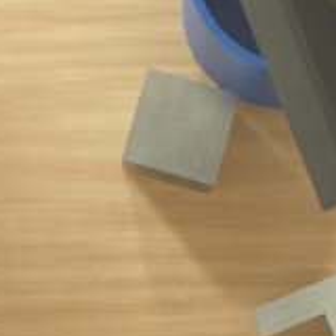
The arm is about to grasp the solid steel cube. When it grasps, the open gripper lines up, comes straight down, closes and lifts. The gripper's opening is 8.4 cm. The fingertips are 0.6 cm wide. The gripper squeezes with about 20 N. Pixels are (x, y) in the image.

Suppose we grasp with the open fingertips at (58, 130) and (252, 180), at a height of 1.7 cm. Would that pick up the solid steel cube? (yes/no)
yes
